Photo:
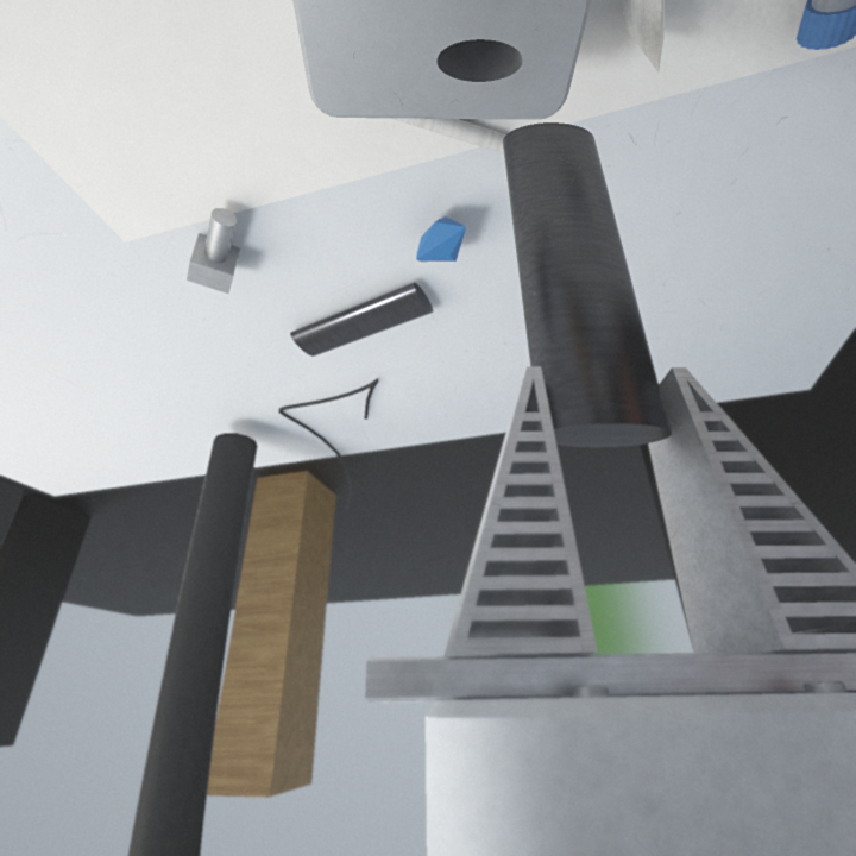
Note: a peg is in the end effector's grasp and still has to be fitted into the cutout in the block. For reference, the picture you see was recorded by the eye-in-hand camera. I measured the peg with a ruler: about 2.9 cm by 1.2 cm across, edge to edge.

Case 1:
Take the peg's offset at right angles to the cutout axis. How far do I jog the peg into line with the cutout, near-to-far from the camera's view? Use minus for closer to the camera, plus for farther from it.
-11 mm

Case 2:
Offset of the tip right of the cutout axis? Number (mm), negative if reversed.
17

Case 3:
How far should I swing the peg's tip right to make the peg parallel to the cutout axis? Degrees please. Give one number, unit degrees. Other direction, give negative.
-1

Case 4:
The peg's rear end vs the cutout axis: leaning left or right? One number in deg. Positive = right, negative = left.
-1

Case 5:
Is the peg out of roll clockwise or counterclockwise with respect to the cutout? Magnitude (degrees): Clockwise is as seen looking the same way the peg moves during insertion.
0°

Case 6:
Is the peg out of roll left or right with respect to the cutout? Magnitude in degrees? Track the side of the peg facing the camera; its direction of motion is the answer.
0°

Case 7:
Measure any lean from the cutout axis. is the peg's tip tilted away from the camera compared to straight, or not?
no

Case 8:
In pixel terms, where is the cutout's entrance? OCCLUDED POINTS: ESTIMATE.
(479, 61)

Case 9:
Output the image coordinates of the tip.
(548, 141)

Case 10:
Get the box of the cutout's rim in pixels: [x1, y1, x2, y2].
[437, 39, 522, 81]

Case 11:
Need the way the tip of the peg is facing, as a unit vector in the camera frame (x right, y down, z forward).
[-0.01, -0.89, 0.45]

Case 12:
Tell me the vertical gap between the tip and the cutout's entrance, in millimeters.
41

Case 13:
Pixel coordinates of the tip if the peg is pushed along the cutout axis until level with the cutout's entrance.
(532, 75)

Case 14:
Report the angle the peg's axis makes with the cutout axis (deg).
3
